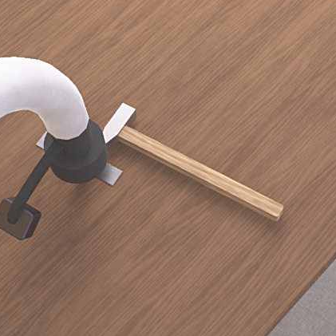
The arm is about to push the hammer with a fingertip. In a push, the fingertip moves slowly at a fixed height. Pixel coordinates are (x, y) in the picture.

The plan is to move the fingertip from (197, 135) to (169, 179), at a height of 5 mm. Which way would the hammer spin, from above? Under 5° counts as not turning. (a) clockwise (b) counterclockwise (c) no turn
a
